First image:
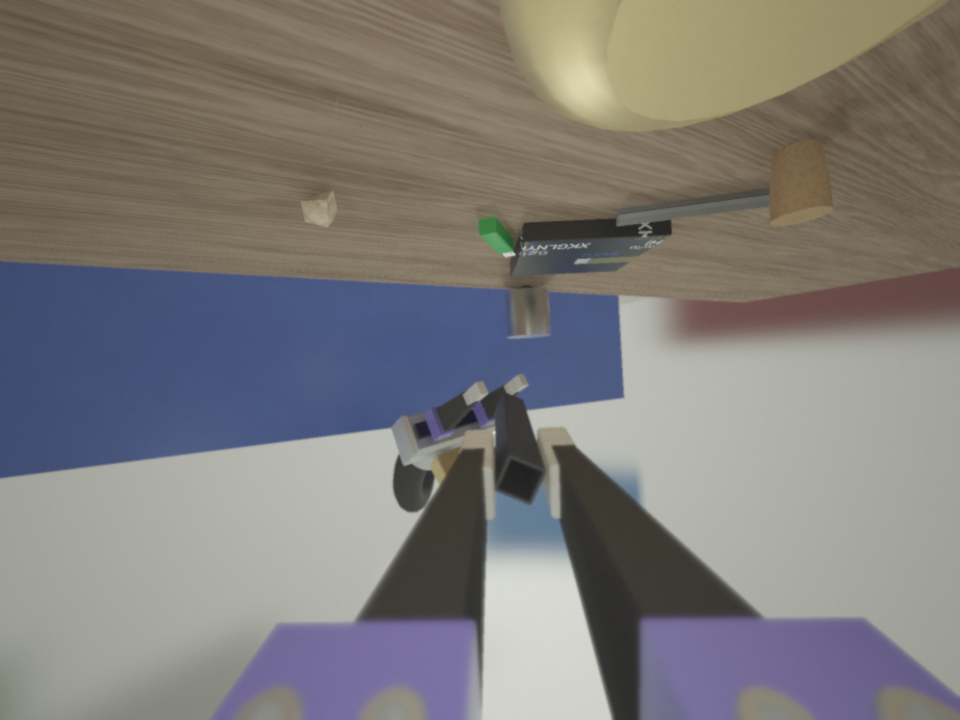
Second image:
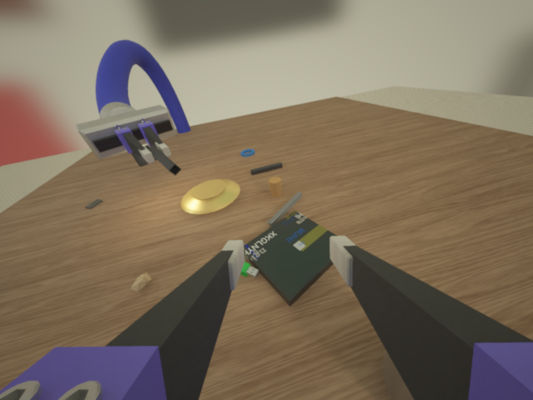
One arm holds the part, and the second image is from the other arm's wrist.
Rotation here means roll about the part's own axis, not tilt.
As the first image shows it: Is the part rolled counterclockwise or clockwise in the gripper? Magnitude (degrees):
clockwise, 26°
